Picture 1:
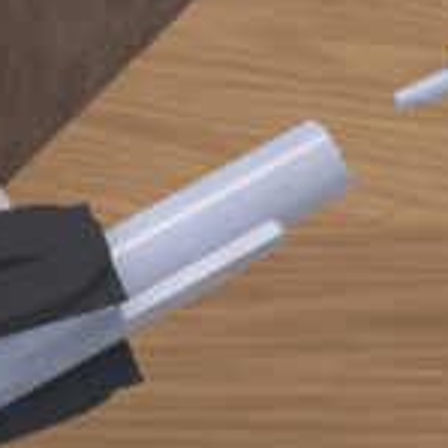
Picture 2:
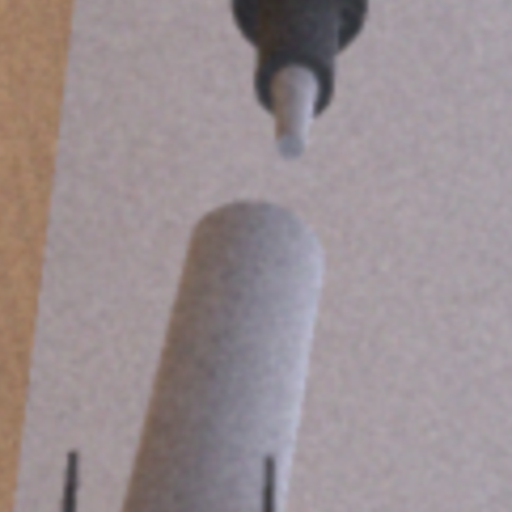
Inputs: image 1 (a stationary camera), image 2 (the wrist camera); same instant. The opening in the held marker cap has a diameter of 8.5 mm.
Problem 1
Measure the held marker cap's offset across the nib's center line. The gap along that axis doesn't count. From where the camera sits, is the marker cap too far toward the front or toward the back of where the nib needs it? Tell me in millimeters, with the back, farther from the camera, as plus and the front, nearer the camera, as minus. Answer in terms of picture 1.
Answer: -1 mm
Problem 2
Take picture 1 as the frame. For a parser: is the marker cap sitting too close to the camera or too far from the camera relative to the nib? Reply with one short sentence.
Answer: It is too close to the camera.
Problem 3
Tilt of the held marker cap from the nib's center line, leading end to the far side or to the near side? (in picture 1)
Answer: Far side
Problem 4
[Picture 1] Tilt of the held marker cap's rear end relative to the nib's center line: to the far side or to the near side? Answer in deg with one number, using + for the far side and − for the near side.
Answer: -2.7
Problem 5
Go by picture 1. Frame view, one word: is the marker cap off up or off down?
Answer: down
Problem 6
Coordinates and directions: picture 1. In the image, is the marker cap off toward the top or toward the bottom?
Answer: Bottom
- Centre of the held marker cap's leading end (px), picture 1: (330, 155)
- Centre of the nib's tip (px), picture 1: (395, 102)
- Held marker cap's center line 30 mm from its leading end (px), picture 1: (132, 265)
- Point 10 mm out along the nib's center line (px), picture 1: (327, 127)
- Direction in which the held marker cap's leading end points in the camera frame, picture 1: [0.82, -0.44, 0.37]
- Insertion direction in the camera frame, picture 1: [0.89, -0.32, 0.33]
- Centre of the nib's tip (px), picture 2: (290, 147)
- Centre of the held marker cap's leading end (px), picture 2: (256, 253)
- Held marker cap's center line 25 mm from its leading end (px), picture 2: (206, 493)
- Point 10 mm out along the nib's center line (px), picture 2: (286, 212)
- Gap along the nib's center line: 11 mm
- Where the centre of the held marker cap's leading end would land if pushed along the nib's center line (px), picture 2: (262, 178)
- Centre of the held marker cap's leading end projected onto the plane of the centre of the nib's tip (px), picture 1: (407, 127)
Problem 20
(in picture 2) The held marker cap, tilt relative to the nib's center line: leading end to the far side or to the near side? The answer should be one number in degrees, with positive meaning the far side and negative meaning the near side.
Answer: -7.1
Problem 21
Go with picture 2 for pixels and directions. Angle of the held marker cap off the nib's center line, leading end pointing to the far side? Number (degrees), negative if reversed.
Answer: -7.1
